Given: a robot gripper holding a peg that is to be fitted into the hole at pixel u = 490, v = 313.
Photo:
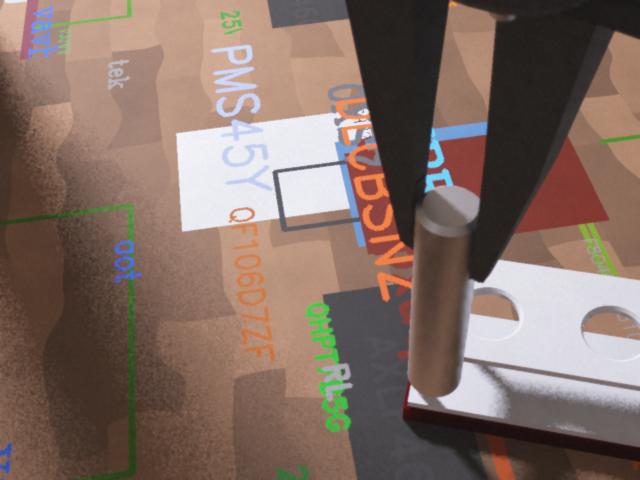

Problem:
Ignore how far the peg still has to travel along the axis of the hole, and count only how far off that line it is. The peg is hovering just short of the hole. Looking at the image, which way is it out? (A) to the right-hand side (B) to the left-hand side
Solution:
B
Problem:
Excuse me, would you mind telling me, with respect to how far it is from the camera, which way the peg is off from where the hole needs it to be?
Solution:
Too near the camera
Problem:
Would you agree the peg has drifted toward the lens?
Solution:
Yes
